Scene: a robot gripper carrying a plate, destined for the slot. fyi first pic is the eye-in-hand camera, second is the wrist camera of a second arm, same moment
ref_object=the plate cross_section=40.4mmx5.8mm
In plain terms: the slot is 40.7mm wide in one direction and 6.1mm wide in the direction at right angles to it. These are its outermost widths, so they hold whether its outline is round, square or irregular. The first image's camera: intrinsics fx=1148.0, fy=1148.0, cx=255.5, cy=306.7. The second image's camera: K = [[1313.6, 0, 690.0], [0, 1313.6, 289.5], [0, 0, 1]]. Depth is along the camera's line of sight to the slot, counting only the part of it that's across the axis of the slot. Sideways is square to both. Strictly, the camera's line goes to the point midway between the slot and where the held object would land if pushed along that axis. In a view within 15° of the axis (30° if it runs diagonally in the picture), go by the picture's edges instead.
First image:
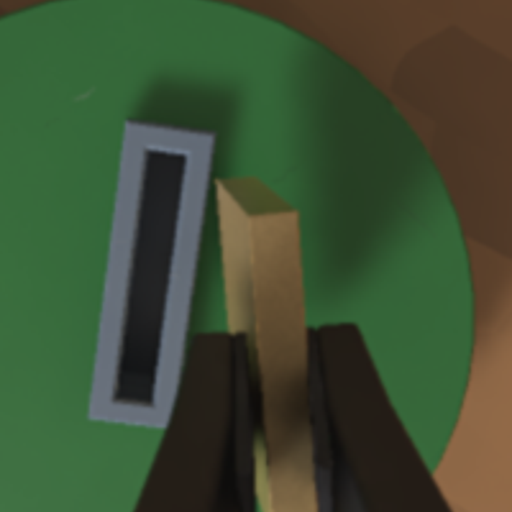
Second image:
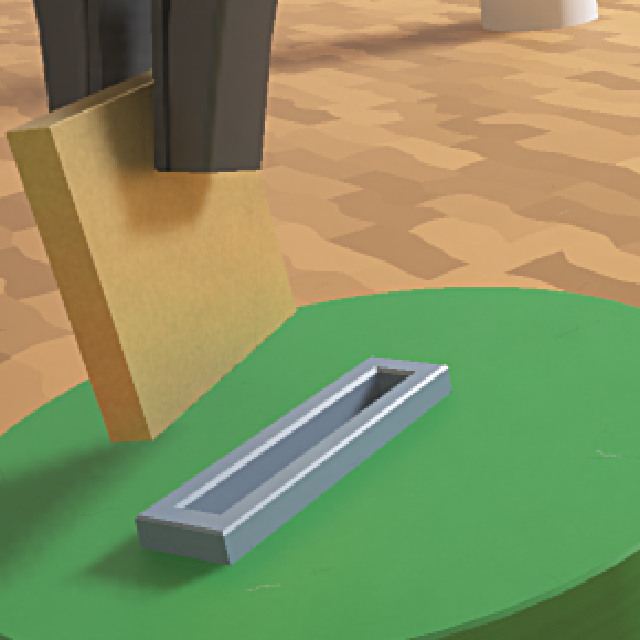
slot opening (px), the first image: [150, 280]
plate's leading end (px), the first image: [246, 309]
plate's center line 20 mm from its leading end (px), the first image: [262, 340]
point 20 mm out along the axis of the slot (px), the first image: [145, 309]
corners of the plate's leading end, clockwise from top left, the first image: [216, 179], [255, 176], [274, 432], [237, 436]
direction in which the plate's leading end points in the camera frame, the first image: [-0.12, -0.21, 0.97]
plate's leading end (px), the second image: [213, 371]
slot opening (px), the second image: [306, 432]
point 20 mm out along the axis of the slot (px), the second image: [279, 295]
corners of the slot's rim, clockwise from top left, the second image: [180, 504], [376, 368], [411, 372], [220, 512]
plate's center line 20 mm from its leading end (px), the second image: [172, 235]
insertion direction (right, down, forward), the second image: [0.07, 0.93, 0.36]
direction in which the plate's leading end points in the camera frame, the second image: [0.14, 0.92, 0.36]
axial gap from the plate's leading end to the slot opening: 7.0 mm
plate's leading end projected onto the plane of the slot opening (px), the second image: [223, 416]
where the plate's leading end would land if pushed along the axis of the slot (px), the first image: [244, 298]

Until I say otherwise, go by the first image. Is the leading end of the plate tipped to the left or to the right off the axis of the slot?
left

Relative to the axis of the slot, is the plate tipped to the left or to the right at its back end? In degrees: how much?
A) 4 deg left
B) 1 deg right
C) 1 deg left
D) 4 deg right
D

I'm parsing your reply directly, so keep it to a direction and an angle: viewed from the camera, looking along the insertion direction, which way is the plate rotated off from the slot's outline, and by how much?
counterclockwise 13°

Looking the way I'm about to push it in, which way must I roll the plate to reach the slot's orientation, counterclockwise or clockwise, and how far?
Clockwise, 13°.

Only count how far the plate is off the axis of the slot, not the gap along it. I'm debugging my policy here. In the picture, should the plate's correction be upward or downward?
Upward

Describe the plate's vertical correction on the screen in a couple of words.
Move it up

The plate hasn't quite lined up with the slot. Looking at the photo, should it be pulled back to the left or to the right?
It should be pulled back to the left.

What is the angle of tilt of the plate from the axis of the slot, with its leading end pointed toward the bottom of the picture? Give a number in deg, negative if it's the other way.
1
